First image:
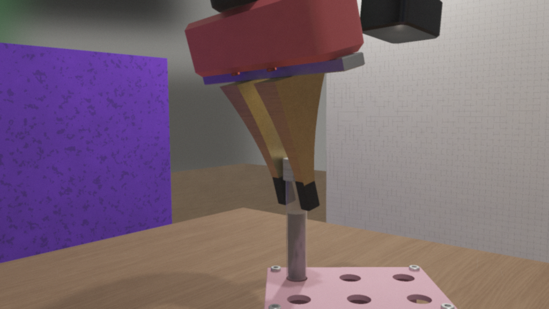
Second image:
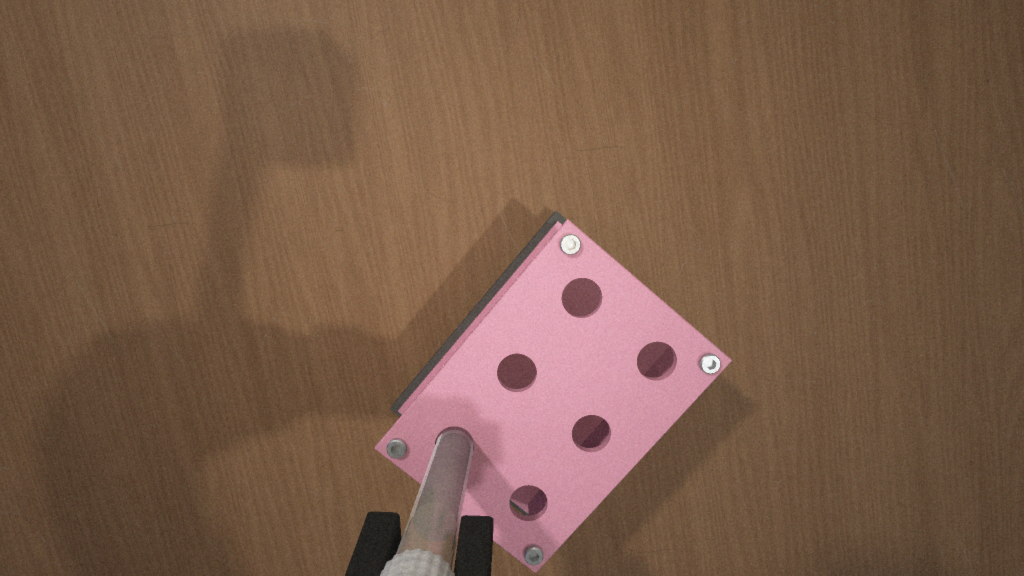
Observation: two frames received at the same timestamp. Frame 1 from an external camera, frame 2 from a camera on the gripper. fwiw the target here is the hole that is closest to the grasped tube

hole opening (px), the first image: (296, 278)
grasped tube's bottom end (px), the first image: (296, 277)
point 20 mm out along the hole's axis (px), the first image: (296, 245)
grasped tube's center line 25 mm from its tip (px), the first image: (296, 236)
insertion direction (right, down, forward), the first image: [0.01, 1.00, 0.09]
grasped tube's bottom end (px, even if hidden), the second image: (454, 445)
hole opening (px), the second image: (454, 444)
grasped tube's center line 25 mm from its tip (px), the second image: (443, 488)
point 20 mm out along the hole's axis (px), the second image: (445, 477)
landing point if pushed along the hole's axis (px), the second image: (455, 445)
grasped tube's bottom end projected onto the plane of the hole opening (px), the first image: (296, 278)
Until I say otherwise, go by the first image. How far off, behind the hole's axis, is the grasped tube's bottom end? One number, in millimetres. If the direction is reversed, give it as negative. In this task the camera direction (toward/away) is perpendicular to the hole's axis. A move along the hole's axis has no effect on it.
-0.2
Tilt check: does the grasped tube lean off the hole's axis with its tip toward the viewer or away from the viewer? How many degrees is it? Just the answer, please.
0°
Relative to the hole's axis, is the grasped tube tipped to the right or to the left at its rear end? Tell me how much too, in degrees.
0°
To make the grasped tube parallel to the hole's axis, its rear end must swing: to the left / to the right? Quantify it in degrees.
0°
